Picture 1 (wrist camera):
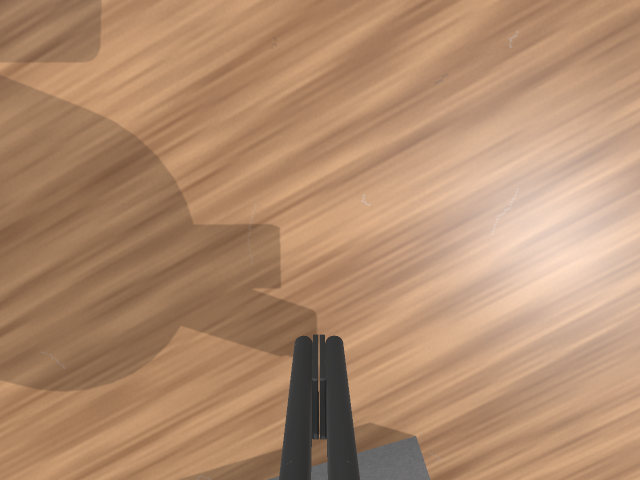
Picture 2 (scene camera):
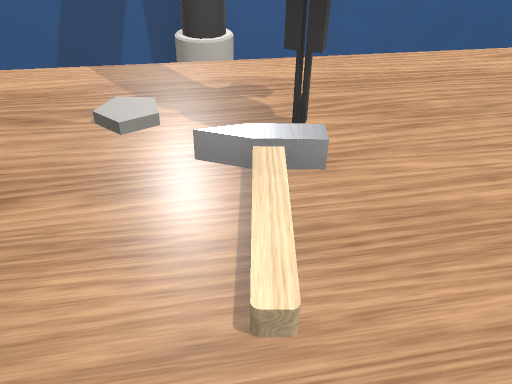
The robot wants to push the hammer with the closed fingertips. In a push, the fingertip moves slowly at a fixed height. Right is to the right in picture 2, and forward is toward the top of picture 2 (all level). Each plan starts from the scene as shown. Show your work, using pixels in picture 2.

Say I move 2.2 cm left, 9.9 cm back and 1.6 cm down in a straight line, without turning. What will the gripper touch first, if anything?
Path of the gripper's tip: [299, 122] to [281, 190]
Height above the table: 1.4 cm to -0.3 cm
After 3.1 cm, a finger hits the hammer at [299, 123].
Answer: The hammer

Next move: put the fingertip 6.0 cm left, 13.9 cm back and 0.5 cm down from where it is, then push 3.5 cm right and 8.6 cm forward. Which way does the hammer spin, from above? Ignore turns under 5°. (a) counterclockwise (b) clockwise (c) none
Center of mass: [272, 151]
Path: [233, 207] to [276, 152]
The line of the push goes through the center of mass.
The fingertip meets that side 68° from head-on, so it slides along it, and the force ends up right of the center of mass.
That turns it counterclockwise.
Answer: a

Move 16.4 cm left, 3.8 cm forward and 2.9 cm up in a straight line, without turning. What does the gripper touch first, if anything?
Path of the gripper's tip: [299, 122] to [138, 77]
Height above the table: 1.4 cm to 4.3 cm
Nothing is in the way.
Answer: Nothing

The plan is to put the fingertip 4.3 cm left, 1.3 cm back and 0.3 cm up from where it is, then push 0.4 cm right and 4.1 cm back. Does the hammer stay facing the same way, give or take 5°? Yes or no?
Center of mass: [272, 151]
Path: [255, 124] to [260, 144]
Looking along the push, its line passes 0.9 cm right of the center of mass.
Pushing on the right turns it counterclockwise.
Answer: No

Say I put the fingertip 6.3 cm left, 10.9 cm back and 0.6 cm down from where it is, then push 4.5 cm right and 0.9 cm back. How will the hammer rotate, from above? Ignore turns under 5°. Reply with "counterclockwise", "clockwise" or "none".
Center of mass: [272, 151]
Path: [231, 186] to [288, 193]
Looking along the push, its line passes 5.2 cm right of the center of mass.
Pushing on the right turns it counterclockwise.
Answer: counterclockwise
